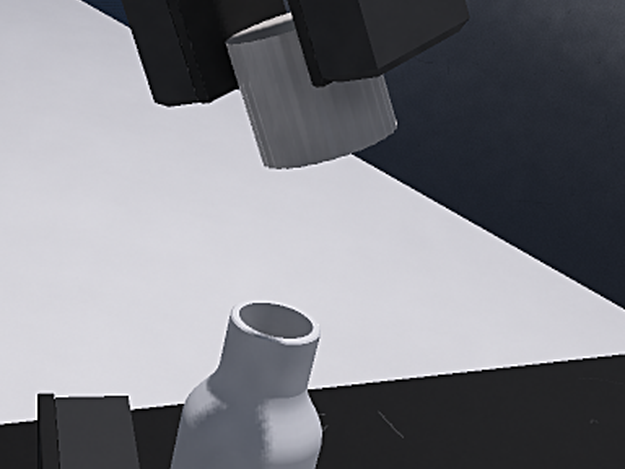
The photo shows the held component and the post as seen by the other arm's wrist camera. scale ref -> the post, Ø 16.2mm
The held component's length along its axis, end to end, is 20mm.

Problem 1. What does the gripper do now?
Tilt the held component's back end 28.4° to the right and 3.2° toward the viewer, pivoting on its leading end. Move the held component 1.9 mm to the left and 16.1 mm away from the viewer. Then push it straight on.

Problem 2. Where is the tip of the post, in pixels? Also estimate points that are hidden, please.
(275, 320)

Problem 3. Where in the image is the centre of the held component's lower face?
(329, 144)

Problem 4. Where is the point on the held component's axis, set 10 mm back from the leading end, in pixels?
(311, 83)

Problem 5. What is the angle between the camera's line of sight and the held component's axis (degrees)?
77.0

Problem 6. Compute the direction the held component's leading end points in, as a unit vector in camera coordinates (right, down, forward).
[0.33, 0.92, 0.22]

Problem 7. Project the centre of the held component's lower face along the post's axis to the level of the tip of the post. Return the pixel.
(277, 363)

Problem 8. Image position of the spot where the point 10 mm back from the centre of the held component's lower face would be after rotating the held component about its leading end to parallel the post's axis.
(343, 82)
